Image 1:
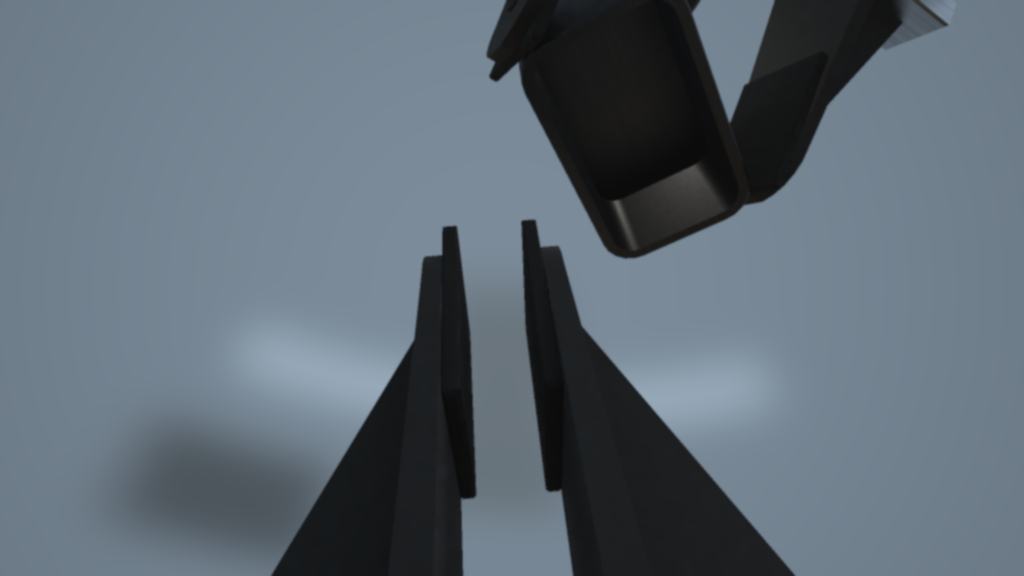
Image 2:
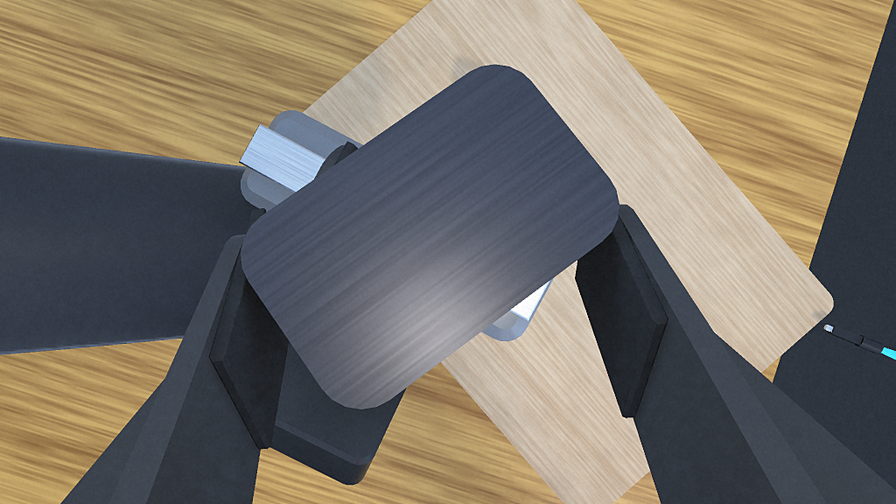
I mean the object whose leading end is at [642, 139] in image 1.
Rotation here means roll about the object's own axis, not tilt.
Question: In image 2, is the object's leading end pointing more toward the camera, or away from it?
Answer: Away
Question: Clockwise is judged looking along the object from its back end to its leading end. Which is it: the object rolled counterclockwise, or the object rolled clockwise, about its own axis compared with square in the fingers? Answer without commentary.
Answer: Counterclockwise
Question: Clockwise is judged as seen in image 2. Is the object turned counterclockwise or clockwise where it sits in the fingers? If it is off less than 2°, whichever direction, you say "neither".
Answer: Counterclockwise
